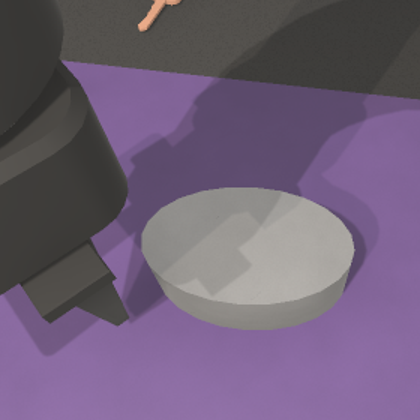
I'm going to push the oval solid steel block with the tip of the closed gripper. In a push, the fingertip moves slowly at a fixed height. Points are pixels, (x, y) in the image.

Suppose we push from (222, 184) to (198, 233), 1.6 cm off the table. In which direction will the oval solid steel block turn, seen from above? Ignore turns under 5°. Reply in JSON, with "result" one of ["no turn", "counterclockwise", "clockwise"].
{"result": "counterclockwise"}
